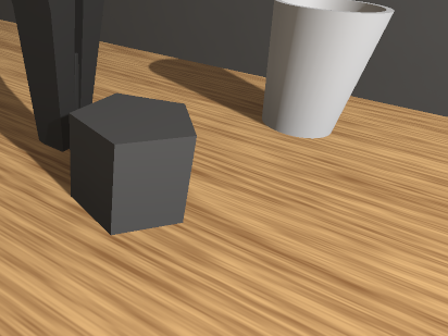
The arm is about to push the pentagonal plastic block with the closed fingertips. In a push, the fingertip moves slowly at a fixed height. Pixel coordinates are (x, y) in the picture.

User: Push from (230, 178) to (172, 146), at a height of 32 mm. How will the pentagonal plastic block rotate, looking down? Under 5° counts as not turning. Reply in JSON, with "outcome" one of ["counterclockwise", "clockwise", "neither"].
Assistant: {"outcome": "counterclockwise"}
